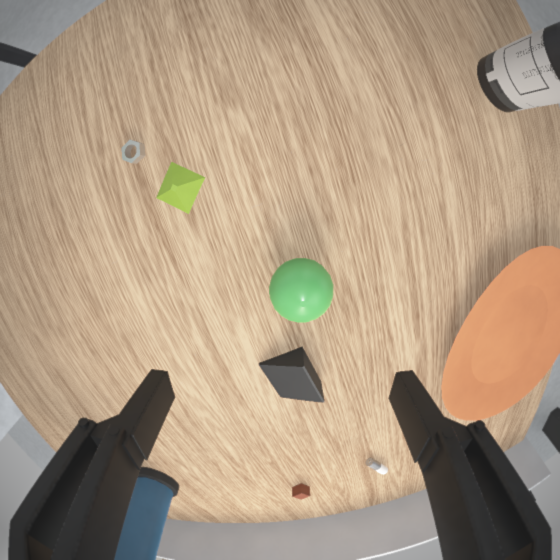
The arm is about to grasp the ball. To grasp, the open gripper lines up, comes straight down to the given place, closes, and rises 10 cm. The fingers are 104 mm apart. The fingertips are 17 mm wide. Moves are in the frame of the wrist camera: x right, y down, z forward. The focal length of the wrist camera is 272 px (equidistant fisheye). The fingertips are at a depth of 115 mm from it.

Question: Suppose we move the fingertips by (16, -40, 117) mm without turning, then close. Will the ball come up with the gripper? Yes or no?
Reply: Yes
